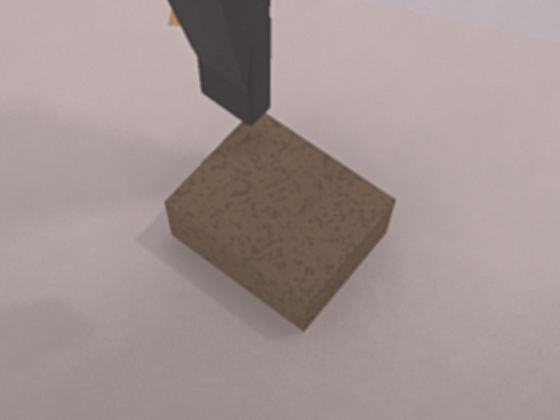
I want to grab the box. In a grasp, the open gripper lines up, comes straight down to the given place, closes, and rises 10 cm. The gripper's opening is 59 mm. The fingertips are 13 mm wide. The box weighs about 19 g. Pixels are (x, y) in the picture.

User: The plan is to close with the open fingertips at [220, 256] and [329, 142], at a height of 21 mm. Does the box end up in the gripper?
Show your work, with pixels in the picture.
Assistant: Way in: clear.
The fingers overlap it by 4 mm from their tips.
Width at the pads: 49 mm
Once gripped, the pads press on it head-on.
Weight: about 19 g
Center of mass: [279, 217], 3 mm horizontally from the middle of where it's gripped
The pads can hold that.
Answer: Yes.
